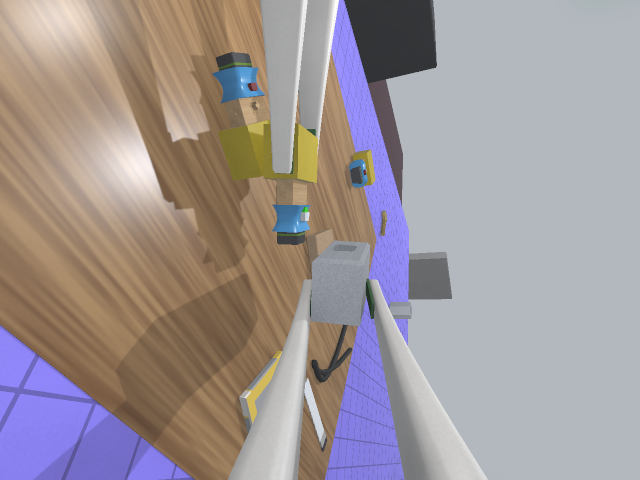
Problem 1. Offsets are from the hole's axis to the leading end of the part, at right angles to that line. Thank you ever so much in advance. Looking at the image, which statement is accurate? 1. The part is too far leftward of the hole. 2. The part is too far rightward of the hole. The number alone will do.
1

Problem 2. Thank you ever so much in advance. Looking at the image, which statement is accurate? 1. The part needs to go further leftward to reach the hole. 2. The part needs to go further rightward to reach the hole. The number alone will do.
2

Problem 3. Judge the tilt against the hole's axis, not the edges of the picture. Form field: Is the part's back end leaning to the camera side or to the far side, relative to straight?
The back end leans 3° to the far side.

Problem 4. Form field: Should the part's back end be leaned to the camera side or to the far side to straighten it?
The back end should be leaned 3° to the camera side.

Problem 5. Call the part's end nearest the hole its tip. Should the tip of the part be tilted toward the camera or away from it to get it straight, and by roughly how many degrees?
Away from the camera, 3°
